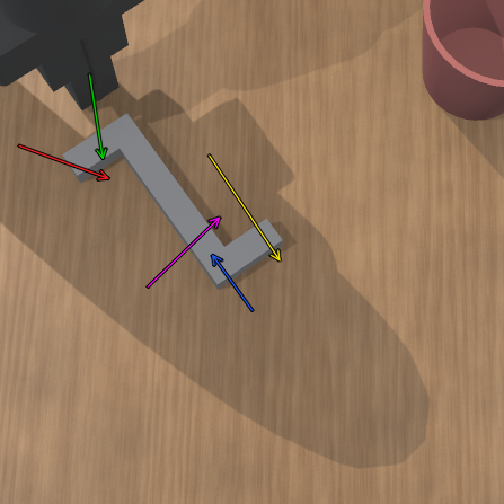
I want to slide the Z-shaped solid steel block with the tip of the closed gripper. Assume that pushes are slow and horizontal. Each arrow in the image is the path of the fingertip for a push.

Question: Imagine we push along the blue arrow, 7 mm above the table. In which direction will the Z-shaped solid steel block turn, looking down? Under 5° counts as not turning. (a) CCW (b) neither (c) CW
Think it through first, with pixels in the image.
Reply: The push goes from [252, 310] to [212, 255].
In the image, it goes mostly up.
The center of mass is at [172, 200].
The push's line passes through the center of mass.
Pushing up, through the center of mass, slides it with almost no turn.
Answer: b
